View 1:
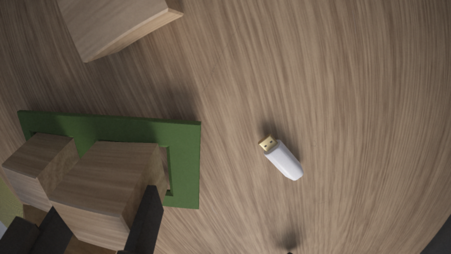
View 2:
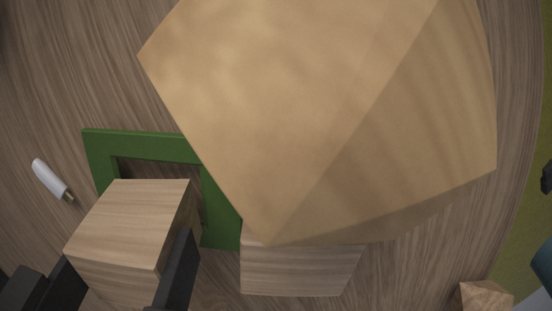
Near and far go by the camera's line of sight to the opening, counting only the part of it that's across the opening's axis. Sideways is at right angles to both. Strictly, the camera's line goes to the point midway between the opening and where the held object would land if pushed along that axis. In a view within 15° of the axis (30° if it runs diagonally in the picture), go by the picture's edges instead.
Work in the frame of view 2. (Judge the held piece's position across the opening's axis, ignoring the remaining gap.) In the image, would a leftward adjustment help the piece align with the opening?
Yes

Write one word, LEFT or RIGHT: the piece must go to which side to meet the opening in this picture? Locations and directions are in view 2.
LEFT

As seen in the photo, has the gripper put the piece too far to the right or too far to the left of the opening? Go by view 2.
It has put it too far to the right.

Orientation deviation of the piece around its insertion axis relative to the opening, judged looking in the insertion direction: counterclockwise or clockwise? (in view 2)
counterclockwise

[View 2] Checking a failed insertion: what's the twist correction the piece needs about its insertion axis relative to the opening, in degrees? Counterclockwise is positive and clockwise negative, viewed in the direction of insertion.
-6°

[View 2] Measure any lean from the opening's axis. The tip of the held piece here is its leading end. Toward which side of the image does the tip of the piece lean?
Left

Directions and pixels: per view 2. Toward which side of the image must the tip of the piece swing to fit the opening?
Right

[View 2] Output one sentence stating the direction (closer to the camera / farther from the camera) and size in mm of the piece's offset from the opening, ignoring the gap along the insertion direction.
The piece is 4.0 mm farther from the camera.

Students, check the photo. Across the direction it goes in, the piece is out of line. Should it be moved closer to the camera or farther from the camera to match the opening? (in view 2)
Closer
